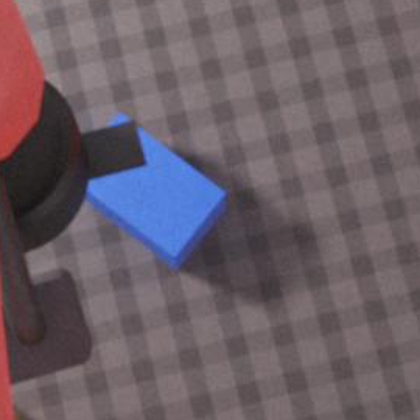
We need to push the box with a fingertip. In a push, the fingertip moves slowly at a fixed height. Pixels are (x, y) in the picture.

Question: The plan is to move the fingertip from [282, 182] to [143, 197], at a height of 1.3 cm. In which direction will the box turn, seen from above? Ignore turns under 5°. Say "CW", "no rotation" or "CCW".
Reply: CW
